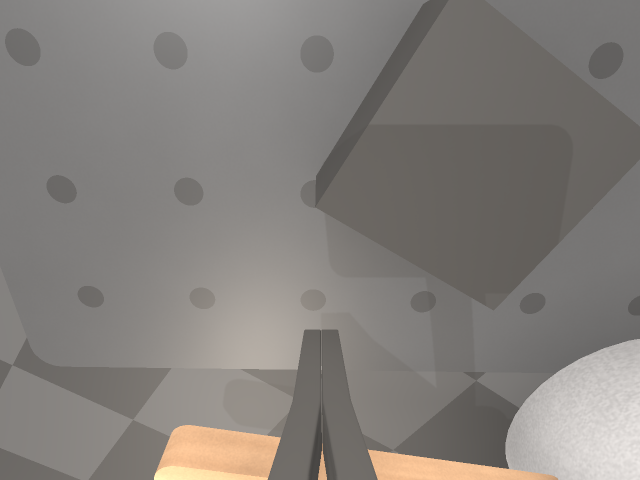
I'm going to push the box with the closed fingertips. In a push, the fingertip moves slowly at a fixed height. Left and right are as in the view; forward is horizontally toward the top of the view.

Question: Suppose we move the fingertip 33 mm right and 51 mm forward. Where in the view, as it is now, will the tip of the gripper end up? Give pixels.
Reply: [436, 212]

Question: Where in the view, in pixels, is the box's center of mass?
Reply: [459, 161]

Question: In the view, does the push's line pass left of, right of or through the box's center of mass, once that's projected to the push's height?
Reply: Through it

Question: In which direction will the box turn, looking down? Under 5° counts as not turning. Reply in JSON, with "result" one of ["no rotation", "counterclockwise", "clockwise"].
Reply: {"result": "no rotation"}
